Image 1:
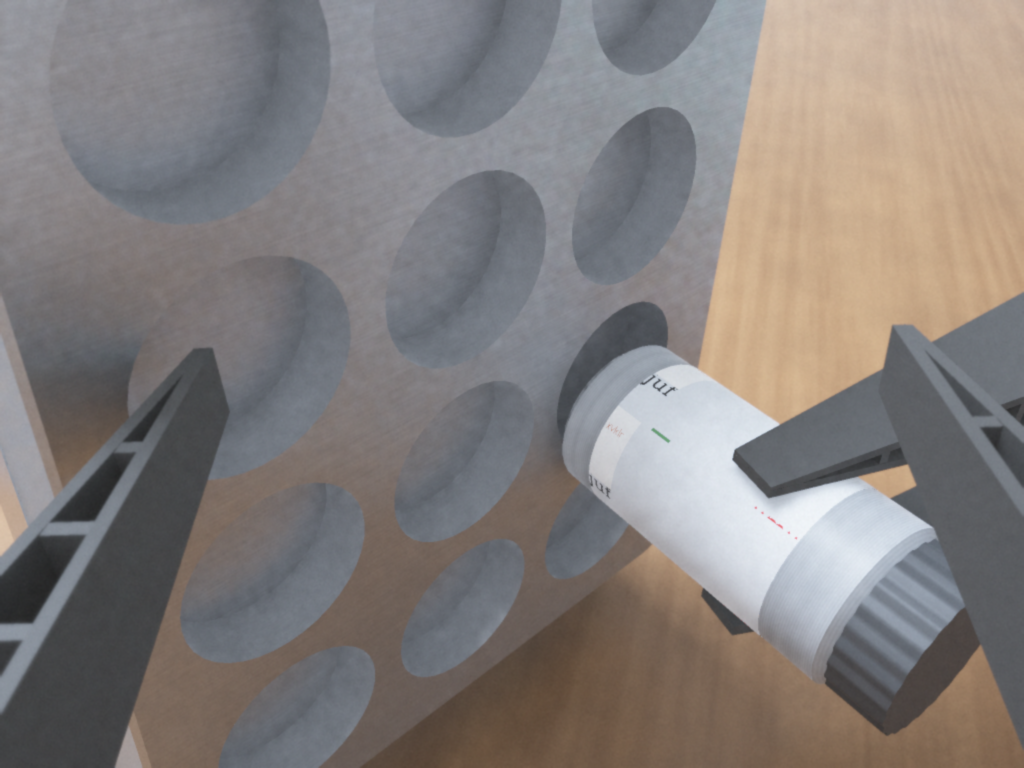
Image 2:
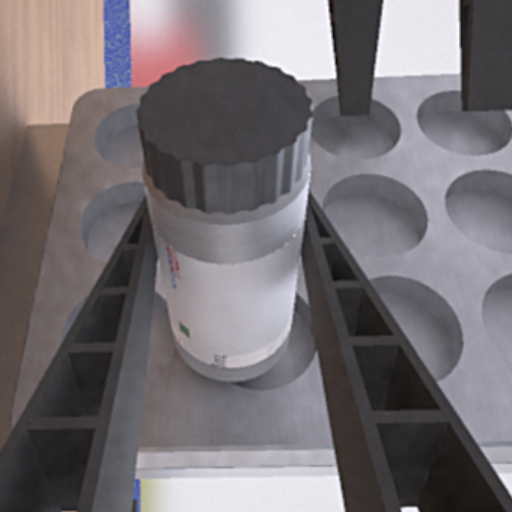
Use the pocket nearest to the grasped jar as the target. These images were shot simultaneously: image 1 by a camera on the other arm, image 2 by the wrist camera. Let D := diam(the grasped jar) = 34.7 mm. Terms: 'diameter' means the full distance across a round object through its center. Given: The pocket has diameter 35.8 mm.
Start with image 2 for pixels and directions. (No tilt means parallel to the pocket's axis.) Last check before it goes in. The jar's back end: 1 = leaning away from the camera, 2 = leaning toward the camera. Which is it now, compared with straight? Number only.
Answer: 1
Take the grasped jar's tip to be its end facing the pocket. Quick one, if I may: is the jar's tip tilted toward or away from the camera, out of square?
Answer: Toward
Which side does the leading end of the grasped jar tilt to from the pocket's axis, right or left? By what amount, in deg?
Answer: right, 0.4°
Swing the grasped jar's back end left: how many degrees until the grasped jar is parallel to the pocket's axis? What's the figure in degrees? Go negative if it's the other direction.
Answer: -0.4
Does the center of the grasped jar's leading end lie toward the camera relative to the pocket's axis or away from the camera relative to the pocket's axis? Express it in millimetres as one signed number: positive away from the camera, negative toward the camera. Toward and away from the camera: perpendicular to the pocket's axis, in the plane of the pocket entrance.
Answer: -0.5
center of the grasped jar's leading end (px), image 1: (616, 409)
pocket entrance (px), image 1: (614, 376)
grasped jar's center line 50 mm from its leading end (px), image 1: (794, 545)
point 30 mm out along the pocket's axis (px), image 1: (726, 445)
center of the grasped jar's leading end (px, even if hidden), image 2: (231, 329)
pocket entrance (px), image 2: (258, 331)
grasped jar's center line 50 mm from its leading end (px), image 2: (227, 220)
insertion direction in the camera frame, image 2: [0.05, 0.59, 0.81]
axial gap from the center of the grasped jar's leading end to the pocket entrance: 1.7 mm
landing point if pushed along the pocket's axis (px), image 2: (231, 332)
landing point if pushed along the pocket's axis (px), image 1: (611, 406)
